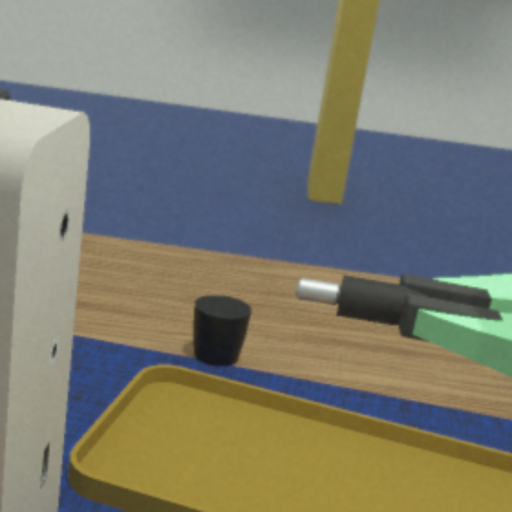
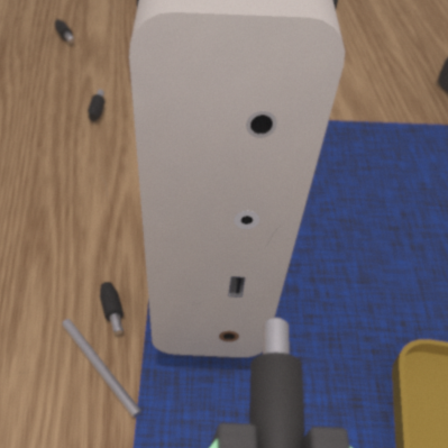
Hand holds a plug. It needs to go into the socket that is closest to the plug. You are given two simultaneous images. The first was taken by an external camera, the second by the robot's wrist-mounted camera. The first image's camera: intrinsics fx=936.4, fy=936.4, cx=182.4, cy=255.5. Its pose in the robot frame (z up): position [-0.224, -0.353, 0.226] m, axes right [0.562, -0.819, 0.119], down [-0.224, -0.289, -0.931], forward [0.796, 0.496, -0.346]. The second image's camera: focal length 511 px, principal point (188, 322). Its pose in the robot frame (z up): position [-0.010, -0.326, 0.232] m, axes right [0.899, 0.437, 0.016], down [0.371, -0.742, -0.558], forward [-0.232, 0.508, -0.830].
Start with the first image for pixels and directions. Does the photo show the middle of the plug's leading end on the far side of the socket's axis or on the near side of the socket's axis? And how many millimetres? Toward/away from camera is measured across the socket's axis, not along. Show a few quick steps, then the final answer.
The first image: tip at (297, 287), socket at (64, 225)
The second image: tip at (275, 323), socket at (261, 124)
Let g be the gap along the axis, d the offset away from the first image's camera, and s the offset downward in the first image
s ≈ 5.2 mm
In the first image it looks 60.9 mm out along the axis: 0.96 g + 0.27 d = 60.9
In the second image it looks 0.5 mm across the axis (right is positive): 0.86 d - 0.52 s = 0.5
Solving: g = 62.4 mm, d = 3.7 mm
Answer: 3.7 mm to the far side

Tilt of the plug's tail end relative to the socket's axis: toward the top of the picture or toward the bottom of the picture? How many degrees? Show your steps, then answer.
Tip at (297, 287)
20 mm back along its center line: (375, 301)
If it were straight, that would be at (375, 302)
The difference has a component of 0.9 px toward the top of the picture
At about 3.96 px/mm, that's 0.9 / 3.96 = 0.2 mm
Its tail end leans asin(0.2 / 20) = 1° that way, so its tip points toward the bottom of the picture
Answer: 1° up

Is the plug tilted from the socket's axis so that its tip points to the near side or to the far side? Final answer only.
Far side
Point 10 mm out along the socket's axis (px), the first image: (101, 232)
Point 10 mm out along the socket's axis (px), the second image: (262, 147)
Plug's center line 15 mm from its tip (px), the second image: (276, 382)
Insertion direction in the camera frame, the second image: [0.04, -0.83, 0.56]
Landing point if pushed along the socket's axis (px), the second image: (264, 143)
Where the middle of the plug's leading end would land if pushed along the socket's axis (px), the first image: (64, 245)
